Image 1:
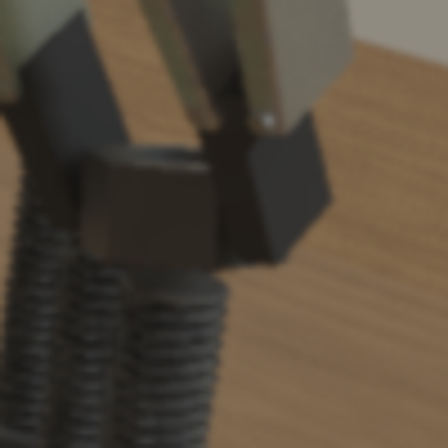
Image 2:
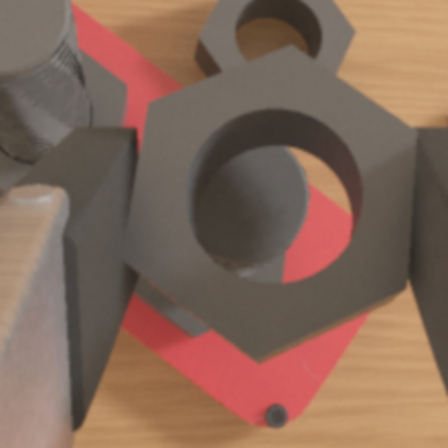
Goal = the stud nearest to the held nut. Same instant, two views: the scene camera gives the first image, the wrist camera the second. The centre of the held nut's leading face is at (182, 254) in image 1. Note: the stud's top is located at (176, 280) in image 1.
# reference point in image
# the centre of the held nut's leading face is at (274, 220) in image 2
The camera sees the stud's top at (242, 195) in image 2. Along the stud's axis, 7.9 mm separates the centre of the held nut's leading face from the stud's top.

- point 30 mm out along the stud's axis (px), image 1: (197, 143)
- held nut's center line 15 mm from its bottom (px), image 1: (186, 182)
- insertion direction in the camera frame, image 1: [-0.13, 0.95, 0.27]
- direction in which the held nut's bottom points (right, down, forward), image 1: [-0.05, 0.99, 0.14]
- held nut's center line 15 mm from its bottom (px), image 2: (274, 201)
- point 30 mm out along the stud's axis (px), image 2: (267, 160)
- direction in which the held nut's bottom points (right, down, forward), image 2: [-0.06, 0.32, 0.95]
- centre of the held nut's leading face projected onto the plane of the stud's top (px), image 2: (267, 226)
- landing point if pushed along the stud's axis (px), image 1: (177, 290)
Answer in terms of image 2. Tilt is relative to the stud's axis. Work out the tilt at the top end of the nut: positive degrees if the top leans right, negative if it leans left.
-8.7°
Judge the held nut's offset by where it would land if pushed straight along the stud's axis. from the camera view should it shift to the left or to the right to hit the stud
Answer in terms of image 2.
to the left
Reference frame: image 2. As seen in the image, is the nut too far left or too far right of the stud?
Too far right
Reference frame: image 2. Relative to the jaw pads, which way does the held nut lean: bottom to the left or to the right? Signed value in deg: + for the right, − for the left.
0.0
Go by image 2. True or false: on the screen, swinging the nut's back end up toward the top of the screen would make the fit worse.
True
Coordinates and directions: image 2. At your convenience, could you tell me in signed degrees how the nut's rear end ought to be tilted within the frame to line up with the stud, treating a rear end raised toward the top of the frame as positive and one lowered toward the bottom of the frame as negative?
-2.6°
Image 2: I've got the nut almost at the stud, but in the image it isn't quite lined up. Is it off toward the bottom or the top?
bottom
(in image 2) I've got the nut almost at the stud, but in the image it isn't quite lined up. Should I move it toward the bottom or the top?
top
